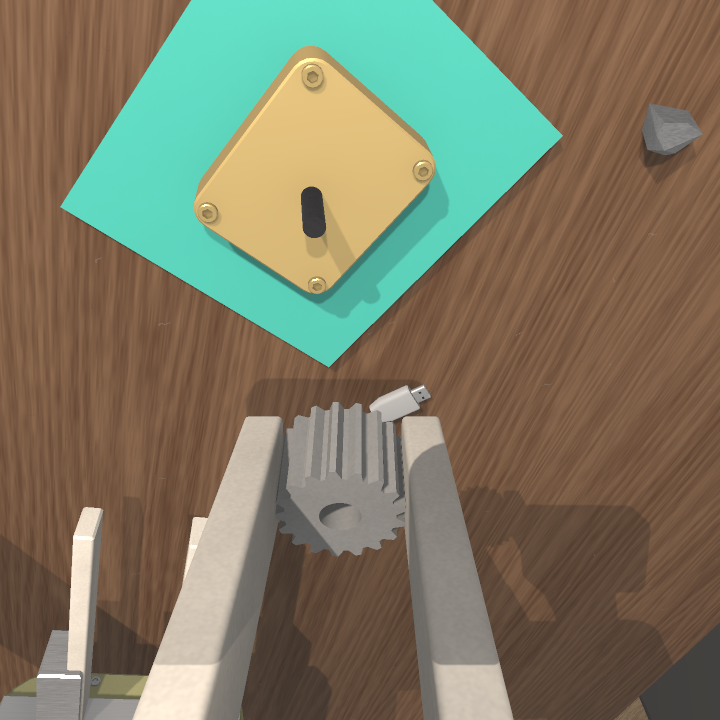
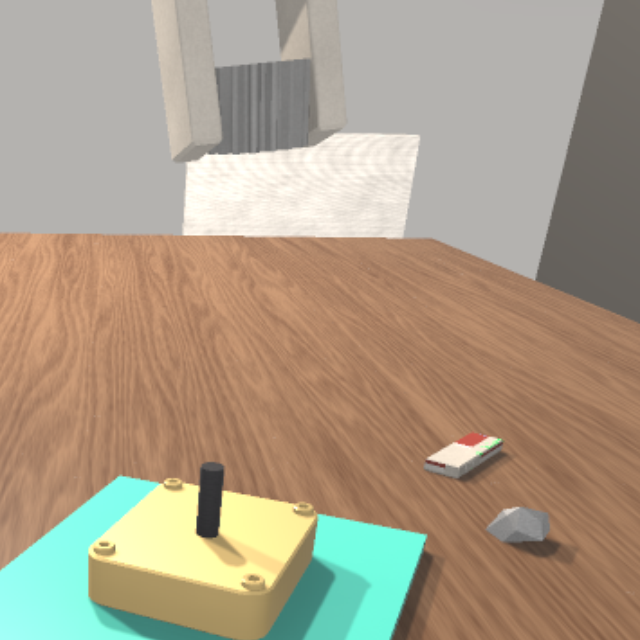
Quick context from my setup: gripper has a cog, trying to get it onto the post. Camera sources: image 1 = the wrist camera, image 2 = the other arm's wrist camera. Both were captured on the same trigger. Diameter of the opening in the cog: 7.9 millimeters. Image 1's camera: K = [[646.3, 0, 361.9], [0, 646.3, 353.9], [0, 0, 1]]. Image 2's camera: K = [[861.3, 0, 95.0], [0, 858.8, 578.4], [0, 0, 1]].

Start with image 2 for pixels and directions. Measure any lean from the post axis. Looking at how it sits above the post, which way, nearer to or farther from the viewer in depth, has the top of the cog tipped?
Toward the viewer
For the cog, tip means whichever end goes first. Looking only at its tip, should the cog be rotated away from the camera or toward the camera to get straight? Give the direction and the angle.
Toward the camera, 2.2°
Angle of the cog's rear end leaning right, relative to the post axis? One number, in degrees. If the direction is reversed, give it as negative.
-5.3
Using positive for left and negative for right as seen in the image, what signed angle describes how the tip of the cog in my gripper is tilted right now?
-5.3°
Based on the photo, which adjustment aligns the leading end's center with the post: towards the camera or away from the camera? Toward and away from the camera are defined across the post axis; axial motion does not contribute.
away
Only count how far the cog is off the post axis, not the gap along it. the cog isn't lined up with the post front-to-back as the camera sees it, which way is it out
forward, toward the camera
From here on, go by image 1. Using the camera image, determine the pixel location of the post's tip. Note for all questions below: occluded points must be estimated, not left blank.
[314, 227]
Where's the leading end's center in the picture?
[342, 445]
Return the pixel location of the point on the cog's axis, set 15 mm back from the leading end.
[340, 503]
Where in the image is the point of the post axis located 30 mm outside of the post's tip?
[319, 279]
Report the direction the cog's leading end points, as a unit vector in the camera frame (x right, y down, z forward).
[0.00, -0.61, 0.79]
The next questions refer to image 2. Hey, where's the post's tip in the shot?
[212, 466]
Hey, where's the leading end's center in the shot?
[256, 148]
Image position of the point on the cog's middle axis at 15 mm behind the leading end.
[256, 78]
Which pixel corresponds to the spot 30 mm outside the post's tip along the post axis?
[220, 367]
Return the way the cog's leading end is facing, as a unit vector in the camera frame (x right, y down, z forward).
[0.09, 0.86, 0.50]
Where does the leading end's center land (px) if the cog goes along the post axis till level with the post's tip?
[227, 473]
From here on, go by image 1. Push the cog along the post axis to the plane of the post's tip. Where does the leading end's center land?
[321, 246]
